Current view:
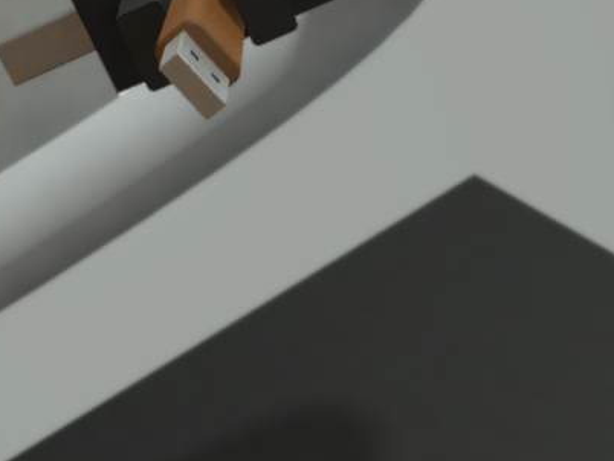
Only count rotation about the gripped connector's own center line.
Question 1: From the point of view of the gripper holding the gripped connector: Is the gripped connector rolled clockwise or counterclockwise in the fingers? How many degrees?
Clockwise, 18 degrees

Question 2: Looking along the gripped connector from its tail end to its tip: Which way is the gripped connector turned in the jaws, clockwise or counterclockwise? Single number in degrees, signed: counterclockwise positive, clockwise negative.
-18

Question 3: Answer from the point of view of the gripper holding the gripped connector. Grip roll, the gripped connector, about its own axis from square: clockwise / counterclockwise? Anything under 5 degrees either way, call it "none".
Clockwise
